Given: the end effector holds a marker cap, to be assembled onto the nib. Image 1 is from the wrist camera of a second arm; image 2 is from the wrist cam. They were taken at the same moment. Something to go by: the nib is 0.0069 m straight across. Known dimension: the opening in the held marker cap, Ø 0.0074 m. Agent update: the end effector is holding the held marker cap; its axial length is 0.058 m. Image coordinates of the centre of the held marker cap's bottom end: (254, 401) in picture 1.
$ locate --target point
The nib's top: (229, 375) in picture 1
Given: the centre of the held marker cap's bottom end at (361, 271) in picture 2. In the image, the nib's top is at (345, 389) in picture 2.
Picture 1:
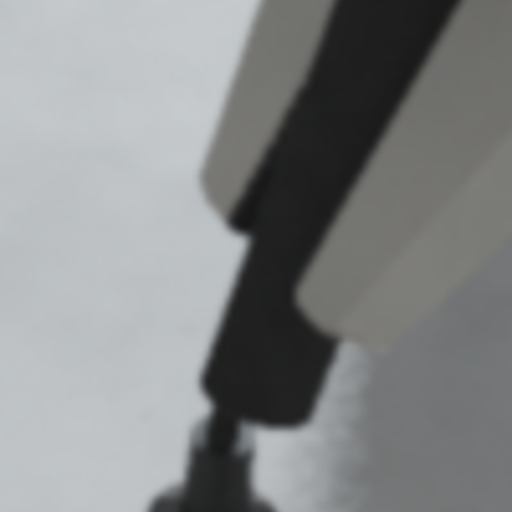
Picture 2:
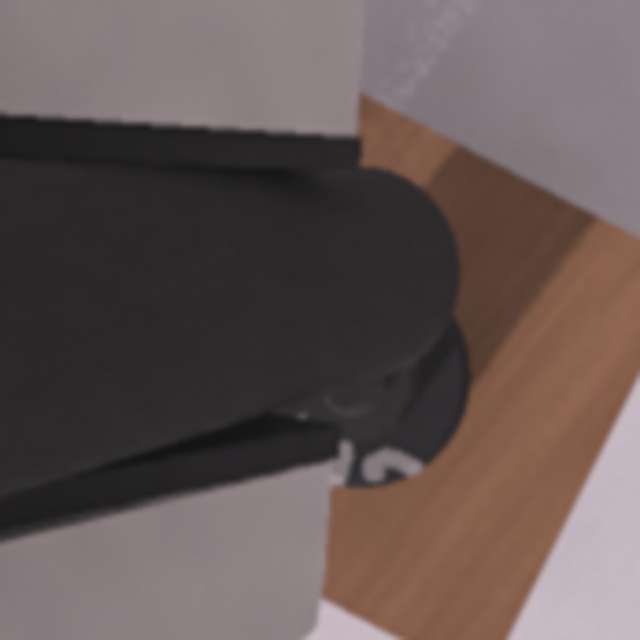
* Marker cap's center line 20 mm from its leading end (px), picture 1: (329, 200)
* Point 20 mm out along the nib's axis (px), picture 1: (249, 193)
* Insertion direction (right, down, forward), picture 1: [-0.04, 0.72, 0.69]
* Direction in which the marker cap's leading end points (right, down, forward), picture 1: [-0.28, 0.82, 0.50]
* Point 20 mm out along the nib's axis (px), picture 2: (314, 407)
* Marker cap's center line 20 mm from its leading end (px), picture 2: (181, 297)
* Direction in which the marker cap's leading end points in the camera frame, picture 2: [0.26, 0.05, 0.96]
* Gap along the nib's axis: 1.8 mm
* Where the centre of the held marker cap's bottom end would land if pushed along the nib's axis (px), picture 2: (363, 272)
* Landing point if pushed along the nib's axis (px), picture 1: (252, 416)
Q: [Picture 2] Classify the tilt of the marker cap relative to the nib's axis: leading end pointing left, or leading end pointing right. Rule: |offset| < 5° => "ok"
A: Right
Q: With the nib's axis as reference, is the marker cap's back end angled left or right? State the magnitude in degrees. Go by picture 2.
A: 18° left
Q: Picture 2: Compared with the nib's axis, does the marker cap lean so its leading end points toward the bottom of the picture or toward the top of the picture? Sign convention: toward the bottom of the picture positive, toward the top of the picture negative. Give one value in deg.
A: -5
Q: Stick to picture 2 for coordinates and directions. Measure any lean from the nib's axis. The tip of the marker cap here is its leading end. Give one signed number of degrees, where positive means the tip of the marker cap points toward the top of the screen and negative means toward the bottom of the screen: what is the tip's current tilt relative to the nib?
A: 5
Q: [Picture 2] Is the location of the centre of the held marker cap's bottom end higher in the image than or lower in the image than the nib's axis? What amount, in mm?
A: 6.0 mm higher
